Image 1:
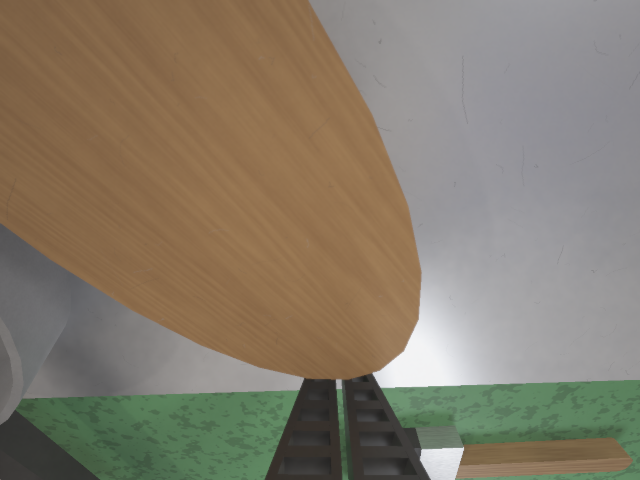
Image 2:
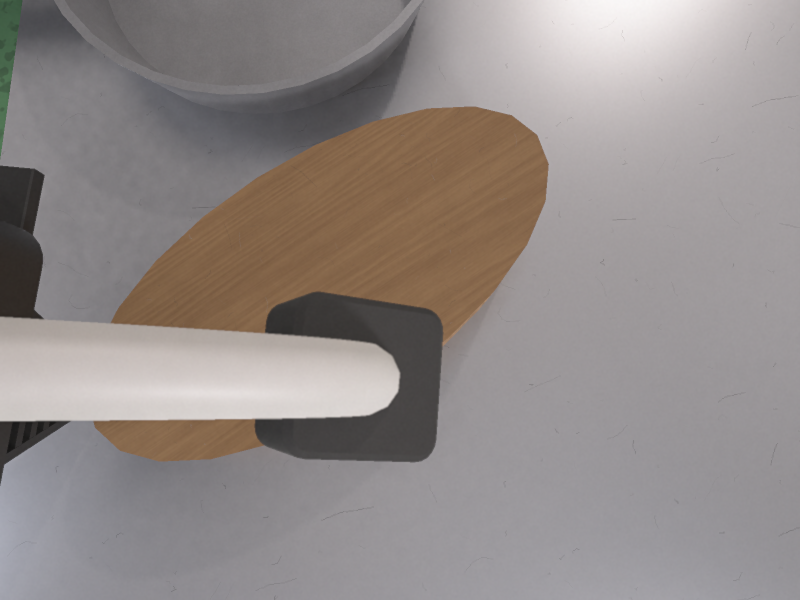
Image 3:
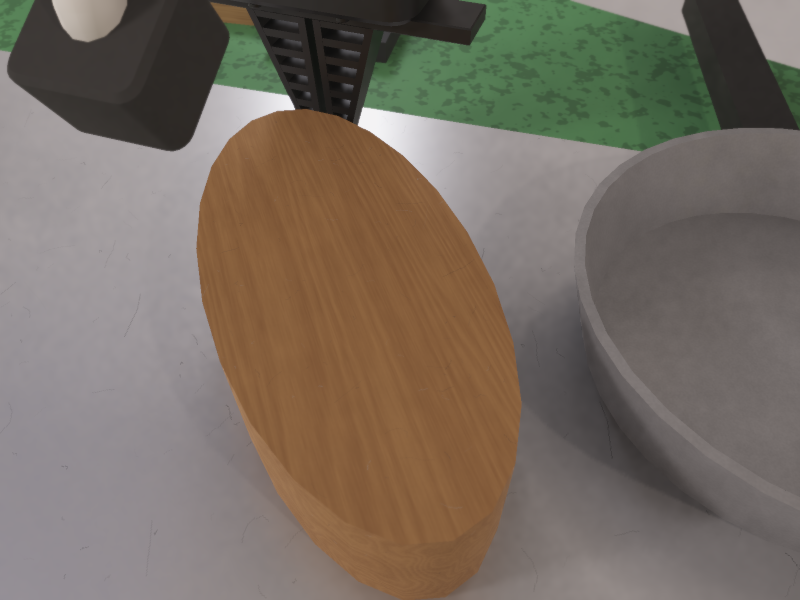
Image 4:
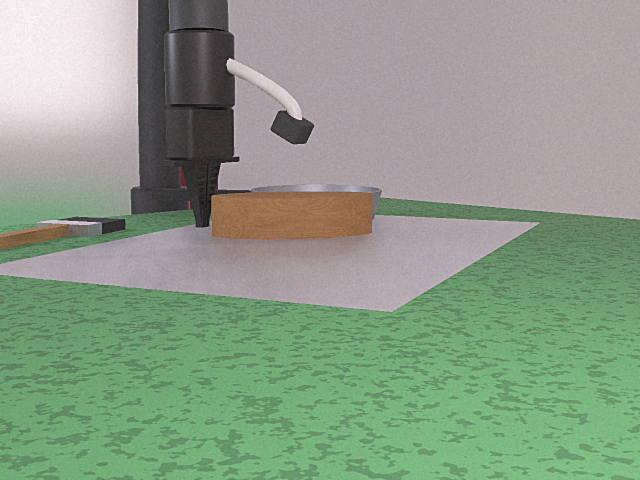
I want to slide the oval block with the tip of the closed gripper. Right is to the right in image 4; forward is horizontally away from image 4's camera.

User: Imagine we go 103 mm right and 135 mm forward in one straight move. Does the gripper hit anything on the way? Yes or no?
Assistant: Yes
